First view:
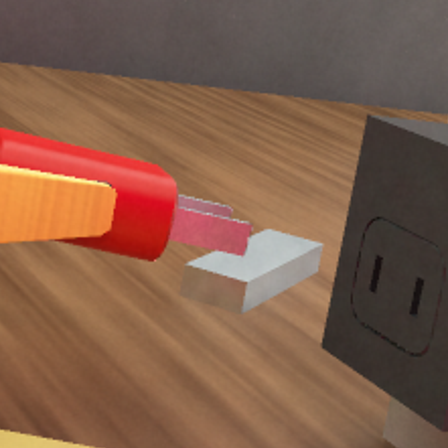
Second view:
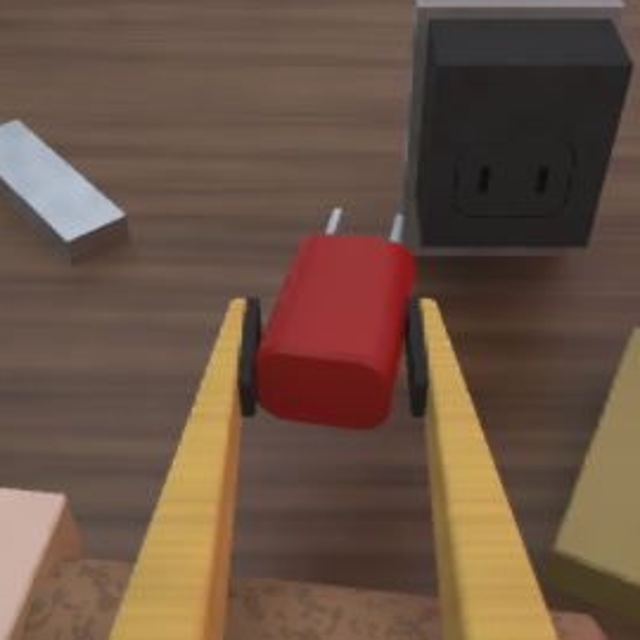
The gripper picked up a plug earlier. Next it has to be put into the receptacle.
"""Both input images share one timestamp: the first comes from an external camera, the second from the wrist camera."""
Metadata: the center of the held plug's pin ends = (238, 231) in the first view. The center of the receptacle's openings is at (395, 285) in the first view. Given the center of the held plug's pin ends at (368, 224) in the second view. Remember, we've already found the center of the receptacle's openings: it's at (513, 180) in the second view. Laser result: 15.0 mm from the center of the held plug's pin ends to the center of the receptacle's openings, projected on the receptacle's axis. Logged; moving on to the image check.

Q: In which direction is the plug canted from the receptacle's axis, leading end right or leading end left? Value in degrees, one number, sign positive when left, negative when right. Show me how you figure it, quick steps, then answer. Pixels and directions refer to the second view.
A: Leading end at (368, 224)
50 mm back along its center line: (322, 383)
If it were straight, that would be at (377, 409)
The difference has a component of 46.7 px left
At about 6.07 px/mm, that's 46.7 / 6.07 = 7.7 mm
Its tail end leans asin(7.7 / 50) = 9° that way, so its leading end points right
Answer: -9
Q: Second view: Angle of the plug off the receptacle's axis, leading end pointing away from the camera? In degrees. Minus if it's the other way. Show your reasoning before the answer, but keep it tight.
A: Leading end at (368, 224)
50 mm back along its center line: (322, 383)
If it were straight, that would be at (377, 409)
The difference has a component of 28.6 px toward the camera
At about 4.15 px/mm, that's 28.6 / 4.15 = 6.9 mm
Its tail end leans asin(6.9 / 50) = 8° that way, so its leading end points away from the camera
Answer: 8
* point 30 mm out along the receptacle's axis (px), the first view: (250, 277)
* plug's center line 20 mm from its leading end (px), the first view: (142, 209)
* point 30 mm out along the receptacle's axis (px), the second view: (536, 269)
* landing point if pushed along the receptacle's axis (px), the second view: (366, 182)
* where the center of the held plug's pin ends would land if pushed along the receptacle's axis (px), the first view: (303, 235)
